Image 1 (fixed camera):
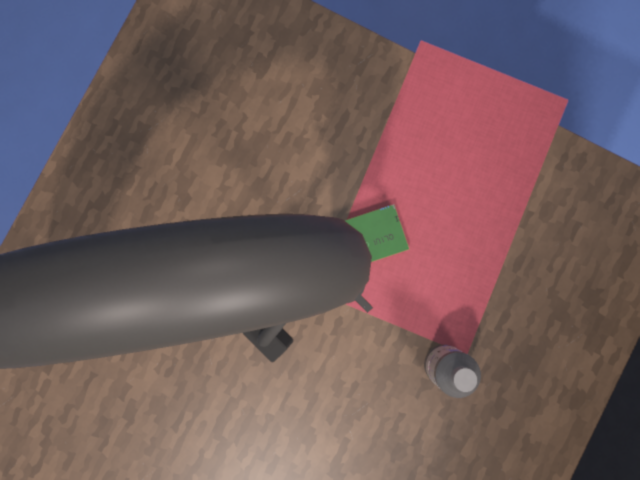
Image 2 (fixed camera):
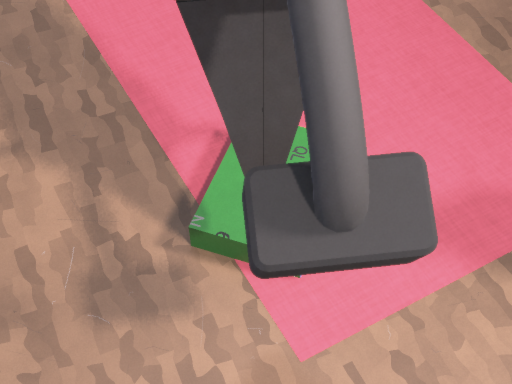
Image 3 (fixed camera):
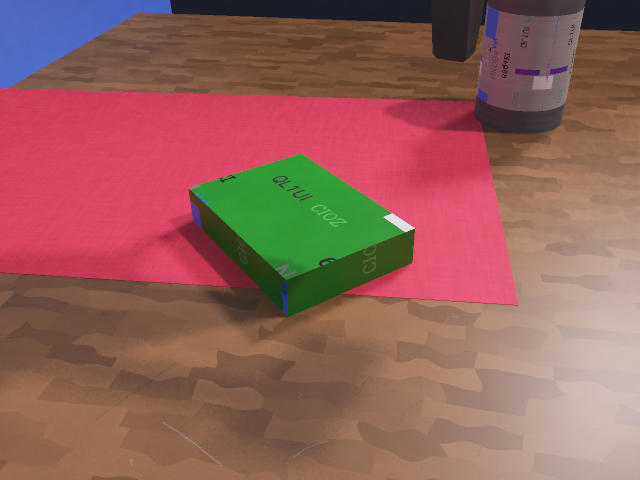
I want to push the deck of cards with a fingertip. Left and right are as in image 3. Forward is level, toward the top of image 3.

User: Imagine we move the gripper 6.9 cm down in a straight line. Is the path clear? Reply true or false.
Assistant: true
